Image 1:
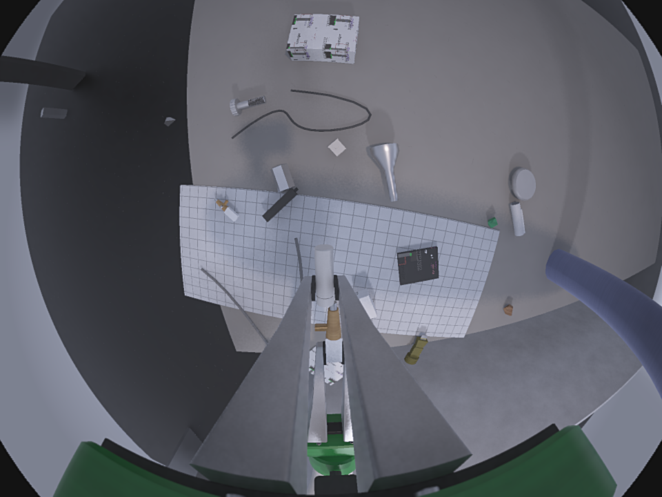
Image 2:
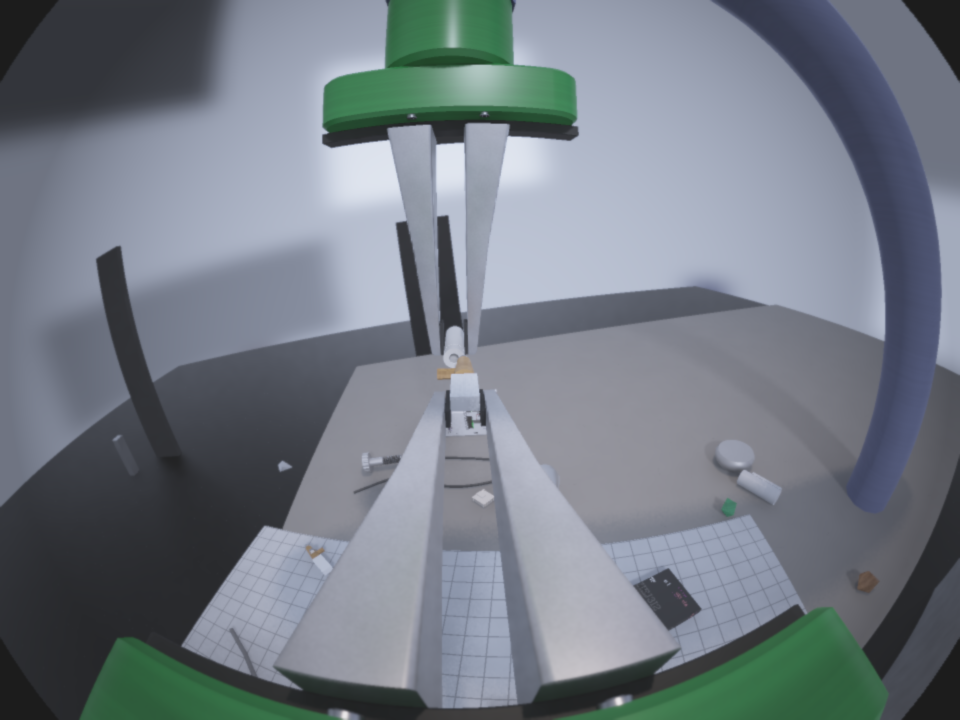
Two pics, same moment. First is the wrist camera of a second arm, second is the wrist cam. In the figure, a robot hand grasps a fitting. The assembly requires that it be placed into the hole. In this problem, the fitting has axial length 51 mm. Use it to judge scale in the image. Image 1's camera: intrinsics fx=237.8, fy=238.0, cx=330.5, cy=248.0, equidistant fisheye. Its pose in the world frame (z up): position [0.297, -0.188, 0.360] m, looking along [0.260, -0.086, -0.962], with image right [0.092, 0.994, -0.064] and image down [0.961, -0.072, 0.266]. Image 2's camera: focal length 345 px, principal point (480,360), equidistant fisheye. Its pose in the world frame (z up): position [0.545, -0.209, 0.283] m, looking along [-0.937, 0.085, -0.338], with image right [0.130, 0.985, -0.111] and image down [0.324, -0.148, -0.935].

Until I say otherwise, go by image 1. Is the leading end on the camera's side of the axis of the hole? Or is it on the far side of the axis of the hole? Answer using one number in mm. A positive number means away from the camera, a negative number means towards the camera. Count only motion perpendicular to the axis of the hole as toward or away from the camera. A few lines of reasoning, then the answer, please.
Image 1: leading end at (333,302), hole at (325,302)
Image 2: leading end at (463,359), hole at (454,358)
Let g be the gap along the axis, d the offset away from image 1's camera, and s the offset to the right in image 1
s ≈ 5.1 mm
In image 1 it looks 0.0 mm out along the axis: 0.84 g - 0.54 d + 0.01 s = 0.0
In image 2 it looks 0.2 mm out along the axis: 0.4 g + 0.91 d - 0.08 s = 0.2
Solving: g = 0.3 mm, d = 0.5 mm
Final answer: 0.5
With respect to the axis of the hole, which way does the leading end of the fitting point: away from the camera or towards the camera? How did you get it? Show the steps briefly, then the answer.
Leading end at (333,302)
50 mm back along its center line: (333,358)
If it were straight, that would be at (333,355)
The difference has a component of 2.4 px towards the camera
At about 0.91 px/mm, that's 2.4 / 0.91 = 2.6 mm
Its tail end leans asin(2.6 / 50) = 3° that way, so its leading end points away from the camera
Final answer: away
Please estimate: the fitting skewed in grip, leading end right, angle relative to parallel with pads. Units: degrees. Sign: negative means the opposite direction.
0
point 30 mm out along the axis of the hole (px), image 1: (326,337)
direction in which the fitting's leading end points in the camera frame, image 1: [-0.02, -0.96, -0.28]
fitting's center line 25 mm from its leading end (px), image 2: (464,377)
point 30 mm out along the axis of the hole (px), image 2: (453,384)
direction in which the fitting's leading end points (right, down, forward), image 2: [-0.05, -0.35, 0.93]
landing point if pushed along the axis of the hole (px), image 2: (463,358)
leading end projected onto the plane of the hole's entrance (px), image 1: (333,301)
